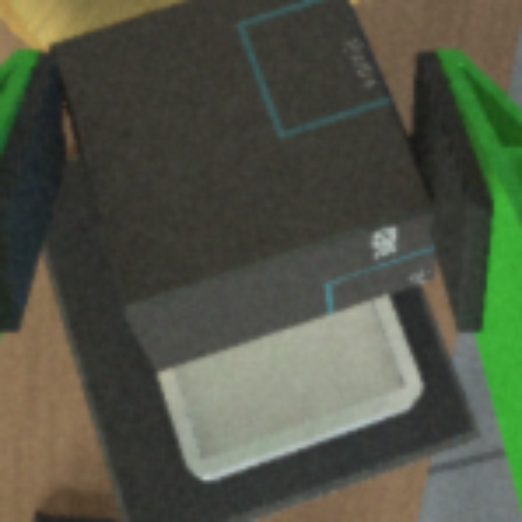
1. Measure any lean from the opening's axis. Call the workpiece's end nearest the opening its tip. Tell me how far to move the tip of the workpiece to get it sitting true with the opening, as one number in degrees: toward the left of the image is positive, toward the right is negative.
4°
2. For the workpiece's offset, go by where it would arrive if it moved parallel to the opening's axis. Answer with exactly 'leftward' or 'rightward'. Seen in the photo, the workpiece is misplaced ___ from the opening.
leftward
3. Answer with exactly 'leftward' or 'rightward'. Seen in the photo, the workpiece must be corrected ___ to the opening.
rightward
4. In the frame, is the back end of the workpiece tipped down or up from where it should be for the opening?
up
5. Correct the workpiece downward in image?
Yes
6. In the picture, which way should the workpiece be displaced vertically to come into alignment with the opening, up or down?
Down
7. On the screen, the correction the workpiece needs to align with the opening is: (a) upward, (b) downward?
(b) downward
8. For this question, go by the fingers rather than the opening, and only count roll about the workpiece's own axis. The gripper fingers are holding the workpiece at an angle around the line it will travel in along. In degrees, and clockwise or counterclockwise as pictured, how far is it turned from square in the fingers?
18 degrees, counterclockwise
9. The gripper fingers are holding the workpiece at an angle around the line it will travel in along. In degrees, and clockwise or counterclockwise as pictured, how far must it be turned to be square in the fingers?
18 degrees, clockwise
